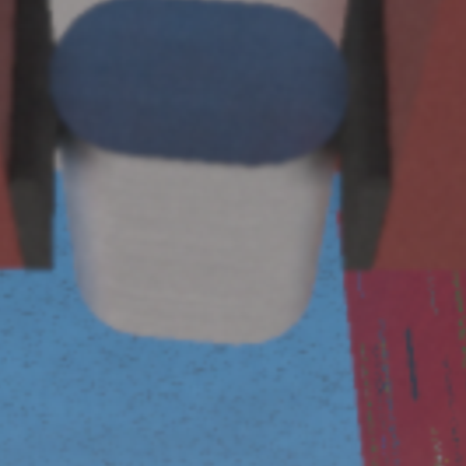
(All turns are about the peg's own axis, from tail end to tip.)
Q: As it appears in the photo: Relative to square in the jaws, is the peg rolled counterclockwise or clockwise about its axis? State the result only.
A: Clockwise
